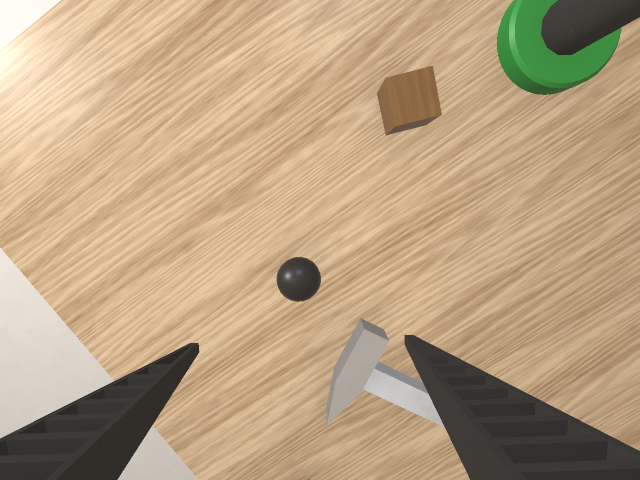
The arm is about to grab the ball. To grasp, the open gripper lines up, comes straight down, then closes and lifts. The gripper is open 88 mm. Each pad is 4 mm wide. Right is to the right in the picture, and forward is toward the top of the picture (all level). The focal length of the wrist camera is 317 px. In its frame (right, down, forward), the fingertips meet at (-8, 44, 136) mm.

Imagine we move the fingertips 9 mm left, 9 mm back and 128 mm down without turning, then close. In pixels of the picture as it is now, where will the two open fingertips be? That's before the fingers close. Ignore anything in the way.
(246, 285) and (352, 281)

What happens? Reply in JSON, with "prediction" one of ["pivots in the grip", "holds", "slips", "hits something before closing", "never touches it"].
{"prediction": "slips"}

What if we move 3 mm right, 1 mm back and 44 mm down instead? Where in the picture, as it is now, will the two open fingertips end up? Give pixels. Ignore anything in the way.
(233, 311) and (388, 305)

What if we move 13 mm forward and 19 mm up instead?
(177, 336) and (419, 327)

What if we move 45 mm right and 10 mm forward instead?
(303, 325) and (510, 317)

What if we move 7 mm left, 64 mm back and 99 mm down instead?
(242, 365) and (357, 361)
